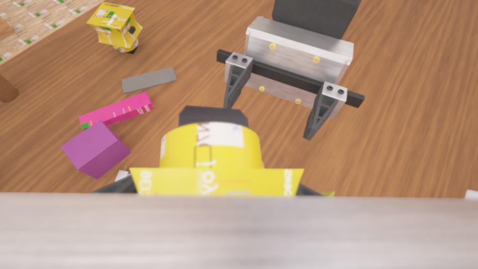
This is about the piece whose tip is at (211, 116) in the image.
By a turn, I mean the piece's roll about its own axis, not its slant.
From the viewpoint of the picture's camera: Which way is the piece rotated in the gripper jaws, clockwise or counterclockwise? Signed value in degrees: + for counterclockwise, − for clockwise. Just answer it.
-8.6
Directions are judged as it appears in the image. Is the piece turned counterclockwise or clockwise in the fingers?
Clockwise
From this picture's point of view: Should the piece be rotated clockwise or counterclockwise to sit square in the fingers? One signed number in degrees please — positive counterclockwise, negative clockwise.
8.6
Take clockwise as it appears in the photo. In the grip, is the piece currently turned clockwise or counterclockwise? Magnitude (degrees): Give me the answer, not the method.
Clockwise, 8.6 degrees
